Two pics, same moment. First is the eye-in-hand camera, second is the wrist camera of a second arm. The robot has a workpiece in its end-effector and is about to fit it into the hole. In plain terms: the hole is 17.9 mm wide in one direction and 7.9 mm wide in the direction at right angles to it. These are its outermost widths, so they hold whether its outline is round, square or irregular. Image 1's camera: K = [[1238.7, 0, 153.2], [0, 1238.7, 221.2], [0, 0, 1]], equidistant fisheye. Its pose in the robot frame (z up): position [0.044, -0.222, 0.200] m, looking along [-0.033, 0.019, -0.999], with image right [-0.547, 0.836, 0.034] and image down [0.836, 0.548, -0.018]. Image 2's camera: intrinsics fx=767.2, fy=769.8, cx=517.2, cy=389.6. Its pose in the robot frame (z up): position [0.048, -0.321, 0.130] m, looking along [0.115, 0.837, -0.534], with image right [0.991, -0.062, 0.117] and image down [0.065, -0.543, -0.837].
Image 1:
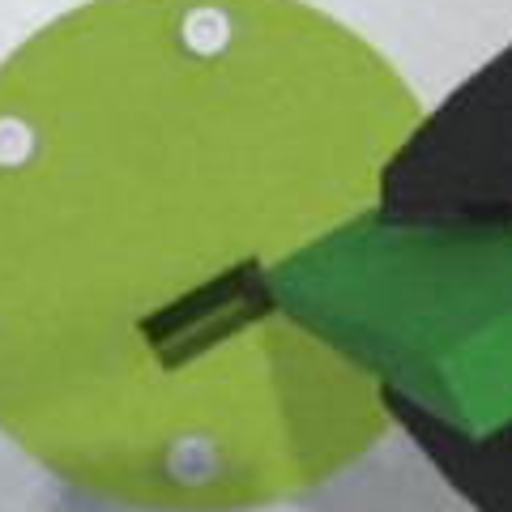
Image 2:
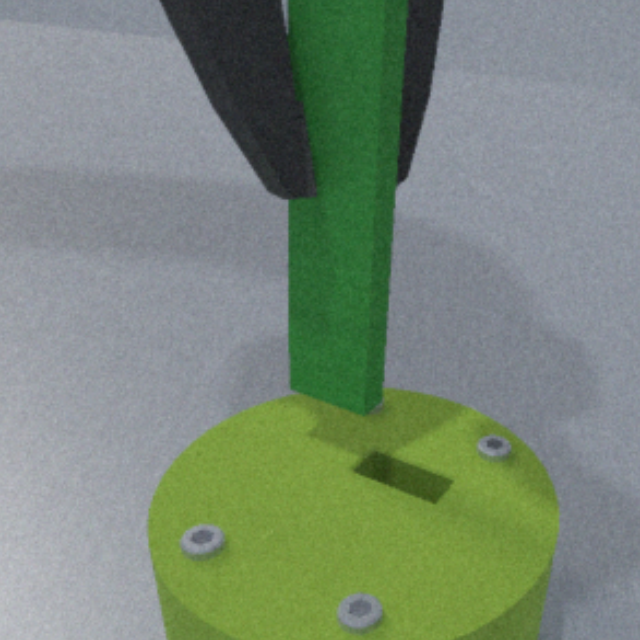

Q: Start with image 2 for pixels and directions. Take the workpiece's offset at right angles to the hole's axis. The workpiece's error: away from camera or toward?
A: Away from the camera.

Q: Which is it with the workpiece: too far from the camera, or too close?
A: Too far from the camera, 8.7 mm.

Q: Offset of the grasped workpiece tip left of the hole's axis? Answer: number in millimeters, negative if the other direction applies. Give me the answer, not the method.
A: 12.8

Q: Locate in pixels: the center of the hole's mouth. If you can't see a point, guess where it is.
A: (403, 473)

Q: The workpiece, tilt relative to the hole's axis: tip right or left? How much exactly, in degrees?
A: left, 2°

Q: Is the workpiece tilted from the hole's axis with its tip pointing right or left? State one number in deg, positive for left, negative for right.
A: 2

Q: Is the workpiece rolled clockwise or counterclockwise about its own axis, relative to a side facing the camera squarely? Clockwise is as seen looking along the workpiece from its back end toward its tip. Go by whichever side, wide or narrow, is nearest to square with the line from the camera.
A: clockwise

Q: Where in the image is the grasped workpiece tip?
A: (335, 396)

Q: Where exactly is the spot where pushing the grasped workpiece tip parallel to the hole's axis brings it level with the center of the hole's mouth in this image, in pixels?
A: (336, 445)

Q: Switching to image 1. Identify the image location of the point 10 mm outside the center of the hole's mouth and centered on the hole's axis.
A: (216, 319)

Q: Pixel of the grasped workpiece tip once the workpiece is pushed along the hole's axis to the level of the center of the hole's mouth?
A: (313, 259)

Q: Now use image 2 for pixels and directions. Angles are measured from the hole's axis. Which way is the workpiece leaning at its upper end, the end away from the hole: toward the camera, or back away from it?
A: Back away from it

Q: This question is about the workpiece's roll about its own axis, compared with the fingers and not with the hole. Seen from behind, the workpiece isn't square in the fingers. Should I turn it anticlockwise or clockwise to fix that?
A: clockwise

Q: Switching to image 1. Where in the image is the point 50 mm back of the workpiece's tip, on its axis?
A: (449, 300)

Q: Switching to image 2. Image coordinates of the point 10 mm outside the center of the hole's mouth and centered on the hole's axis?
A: (405, 431)

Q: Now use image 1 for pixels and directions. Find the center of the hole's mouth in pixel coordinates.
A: (210, 314)

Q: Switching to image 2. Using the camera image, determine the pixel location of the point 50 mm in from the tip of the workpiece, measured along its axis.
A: (343, 120)

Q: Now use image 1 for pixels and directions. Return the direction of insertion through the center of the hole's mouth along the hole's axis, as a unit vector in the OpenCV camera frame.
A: [-0.03, 0.02, 1.00]

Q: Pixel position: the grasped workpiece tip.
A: (328, 261)
